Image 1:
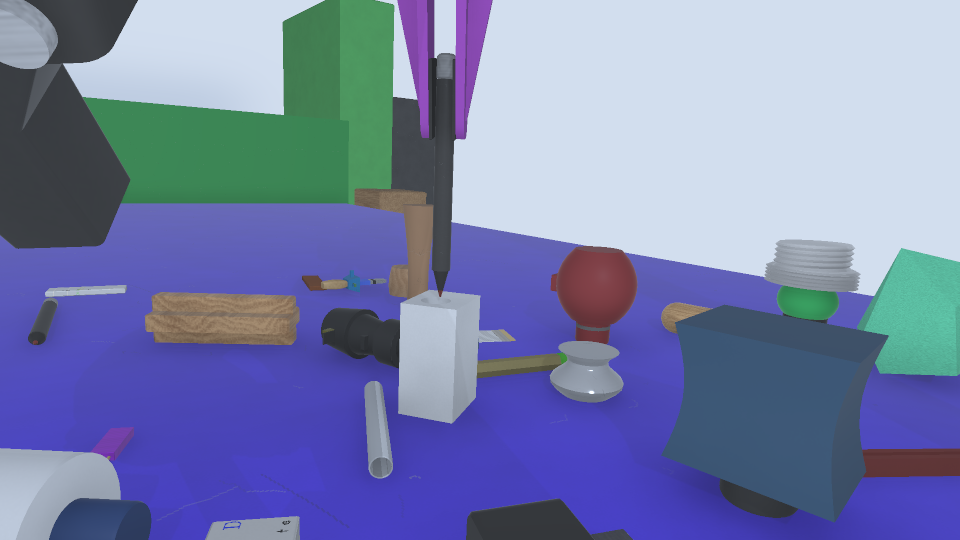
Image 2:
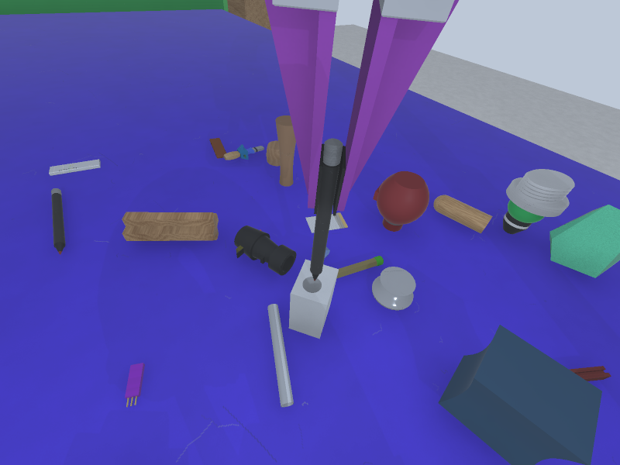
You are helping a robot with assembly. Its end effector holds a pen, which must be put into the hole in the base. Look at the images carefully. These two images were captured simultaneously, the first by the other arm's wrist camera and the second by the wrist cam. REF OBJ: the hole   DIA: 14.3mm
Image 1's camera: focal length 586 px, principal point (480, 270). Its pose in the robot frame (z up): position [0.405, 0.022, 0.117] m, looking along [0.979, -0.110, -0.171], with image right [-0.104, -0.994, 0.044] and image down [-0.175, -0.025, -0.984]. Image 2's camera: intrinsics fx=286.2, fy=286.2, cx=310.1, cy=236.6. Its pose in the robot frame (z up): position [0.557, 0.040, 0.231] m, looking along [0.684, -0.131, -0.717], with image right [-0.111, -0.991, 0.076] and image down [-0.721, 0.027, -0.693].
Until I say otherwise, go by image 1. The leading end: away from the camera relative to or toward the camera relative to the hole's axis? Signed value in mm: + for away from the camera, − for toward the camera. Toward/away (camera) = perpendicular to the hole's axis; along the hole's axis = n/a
3
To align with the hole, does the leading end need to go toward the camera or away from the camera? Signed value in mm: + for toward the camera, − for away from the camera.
3
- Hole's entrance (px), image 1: (435, 300)
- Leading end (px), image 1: (440, 296)
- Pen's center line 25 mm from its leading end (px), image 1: (441, 245)
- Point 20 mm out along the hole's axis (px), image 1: (437, 259)
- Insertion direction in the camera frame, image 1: [-0.04, 0.98, 0.17]
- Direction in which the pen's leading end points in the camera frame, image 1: [-0.04, 0.98, 0.17]
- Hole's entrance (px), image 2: (312, 284)
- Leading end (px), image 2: (314, 280)
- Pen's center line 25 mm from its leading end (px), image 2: (317, 259)
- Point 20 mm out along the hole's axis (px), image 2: (314, 268)
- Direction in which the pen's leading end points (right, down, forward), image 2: [-0.07, 0.69, 0.72]
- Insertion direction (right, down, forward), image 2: [-0.08, 0.69, 0.72]
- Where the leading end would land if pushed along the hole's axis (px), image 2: (314, 281)
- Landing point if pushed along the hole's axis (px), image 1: (440, 299)
